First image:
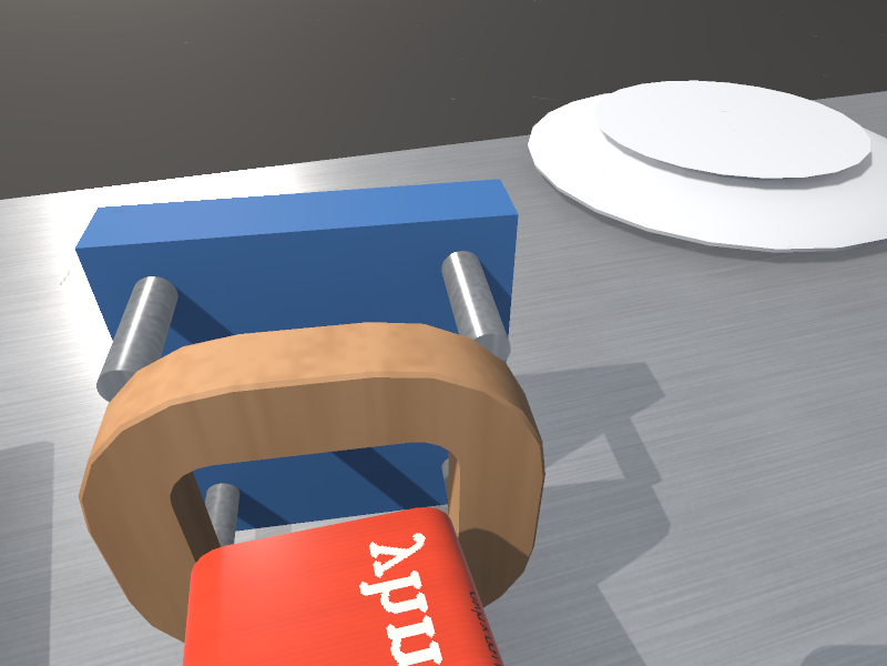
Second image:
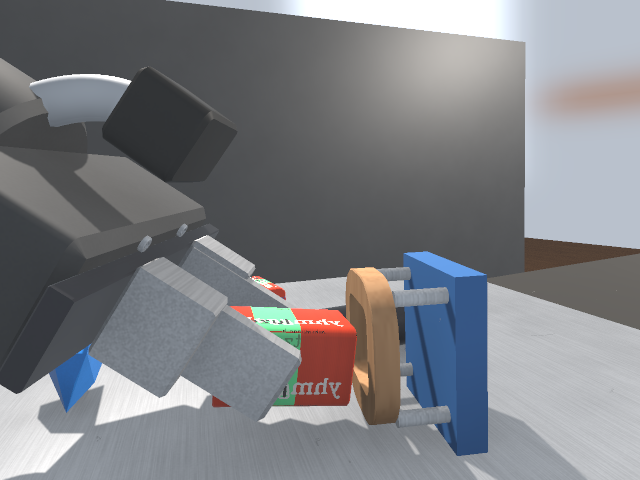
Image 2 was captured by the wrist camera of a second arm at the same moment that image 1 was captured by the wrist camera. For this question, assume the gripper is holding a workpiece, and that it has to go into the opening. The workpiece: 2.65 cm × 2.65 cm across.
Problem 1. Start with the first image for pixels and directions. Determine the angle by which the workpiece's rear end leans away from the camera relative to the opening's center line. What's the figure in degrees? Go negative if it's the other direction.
-9
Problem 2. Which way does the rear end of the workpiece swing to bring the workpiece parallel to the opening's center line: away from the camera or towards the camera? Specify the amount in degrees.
Away, 9°
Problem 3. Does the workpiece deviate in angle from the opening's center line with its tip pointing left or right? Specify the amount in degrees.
Left, 5°
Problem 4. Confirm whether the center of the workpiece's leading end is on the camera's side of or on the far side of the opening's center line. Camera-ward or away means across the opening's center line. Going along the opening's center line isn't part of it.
Far side
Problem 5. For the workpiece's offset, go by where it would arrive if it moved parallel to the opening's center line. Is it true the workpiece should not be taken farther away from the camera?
Yes
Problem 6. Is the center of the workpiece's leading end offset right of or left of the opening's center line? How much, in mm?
Right, 0.5 mm
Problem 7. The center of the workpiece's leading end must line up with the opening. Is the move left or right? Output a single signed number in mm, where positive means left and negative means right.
0.5
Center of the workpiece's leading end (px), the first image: (335, 609)
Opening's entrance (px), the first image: (329, 540)
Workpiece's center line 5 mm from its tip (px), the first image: (341, 650)
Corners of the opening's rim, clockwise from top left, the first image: (157, 471), (461, 436), (457, 592), (222, 625)
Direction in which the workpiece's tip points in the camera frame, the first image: [-0.25, -0.48, 0.84]
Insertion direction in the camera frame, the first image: [-0.15, -0.61, 0.78]
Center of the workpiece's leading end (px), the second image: (342, 355)
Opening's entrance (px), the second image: (358, 341)
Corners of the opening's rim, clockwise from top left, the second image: (348, 290), (365, 310), (369, 401), (351, 366)
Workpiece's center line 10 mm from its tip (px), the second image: (314, 354)
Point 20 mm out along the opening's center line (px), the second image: (300, 346)
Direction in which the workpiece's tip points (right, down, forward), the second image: [0.97, 0.07, 0.24]
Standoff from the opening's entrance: 5.6 mm
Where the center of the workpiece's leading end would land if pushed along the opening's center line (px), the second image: (358, 353)
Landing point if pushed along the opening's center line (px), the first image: (334, 563)
